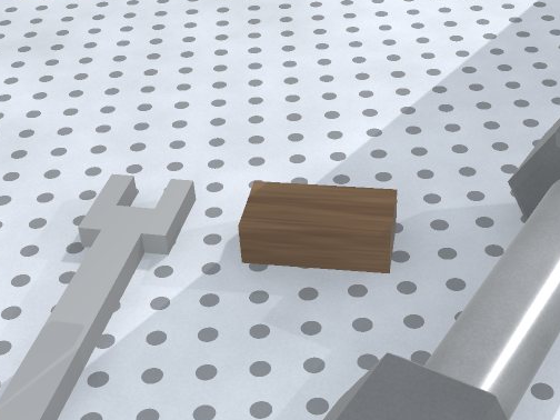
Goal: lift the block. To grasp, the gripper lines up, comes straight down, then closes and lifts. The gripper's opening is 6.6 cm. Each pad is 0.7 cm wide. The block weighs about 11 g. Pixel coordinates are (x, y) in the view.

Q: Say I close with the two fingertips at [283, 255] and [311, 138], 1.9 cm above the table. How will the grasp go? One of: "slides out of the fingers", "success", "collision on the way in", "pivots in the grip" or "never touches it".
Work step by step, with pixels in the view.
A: Way in: clear.
Between the pads: nothing. They close 0.4 cm short of it.
Answer: never touches it
